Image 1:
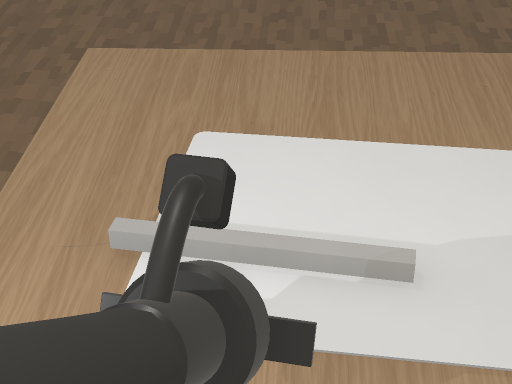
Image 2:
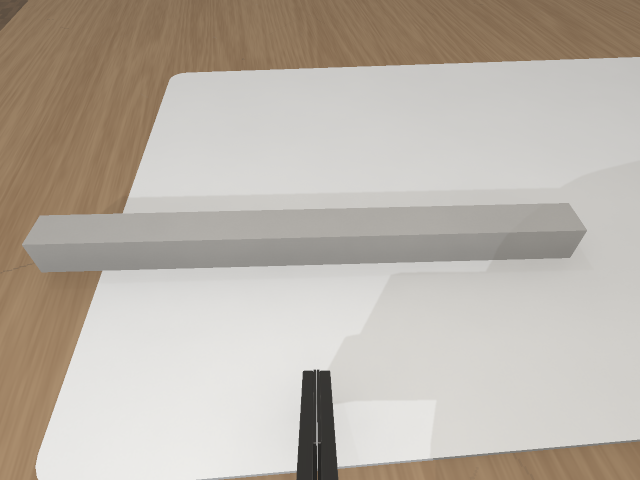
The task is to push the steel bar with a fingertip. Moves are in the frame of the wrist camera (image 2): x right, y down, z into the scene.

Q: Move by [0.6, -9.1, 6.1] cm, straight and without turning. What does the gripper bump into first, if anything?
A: The steel bar

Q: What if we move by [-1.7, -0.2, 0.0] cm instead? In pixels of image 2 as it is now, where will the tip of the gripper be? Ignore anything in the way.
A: [265, 382]

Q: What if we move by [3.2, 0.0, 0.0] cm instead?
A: [413, 388]
